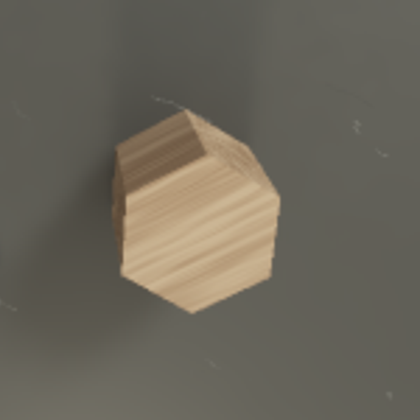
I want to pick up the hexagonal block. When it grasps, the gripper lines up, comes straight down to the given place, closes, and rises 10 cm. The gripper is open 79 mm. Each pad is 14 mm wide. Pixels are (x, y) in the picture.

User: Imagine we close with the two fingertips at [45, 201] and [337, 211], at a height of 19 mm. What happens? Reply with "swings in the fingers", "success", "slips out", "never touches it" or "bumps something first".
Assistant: success
